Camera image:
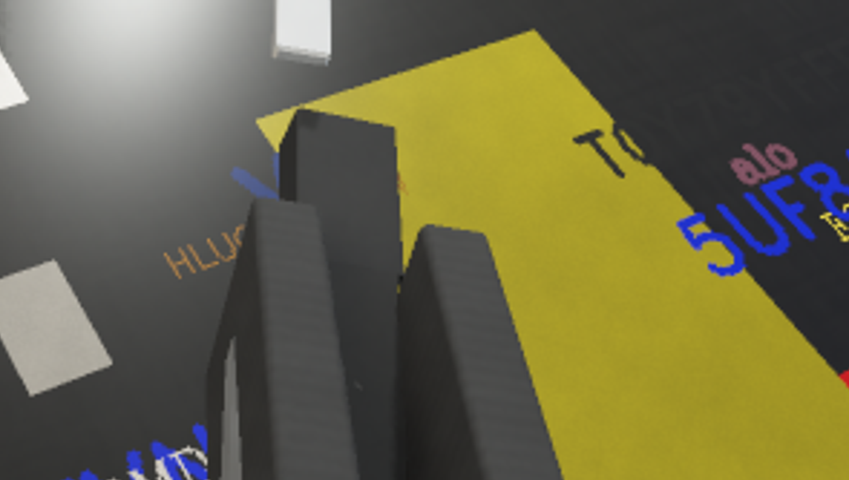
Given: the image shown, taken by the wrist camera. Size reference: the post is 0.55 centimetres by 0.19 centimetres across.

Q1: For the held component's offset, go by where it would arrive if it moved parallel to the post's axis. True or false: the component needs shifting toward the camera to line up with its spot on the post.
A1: True
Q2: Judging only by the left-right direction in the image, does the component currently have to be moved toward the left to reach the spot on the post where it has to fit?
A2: Yes
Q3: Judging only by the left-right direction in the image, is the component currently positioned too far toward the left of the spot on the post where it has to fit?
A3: No
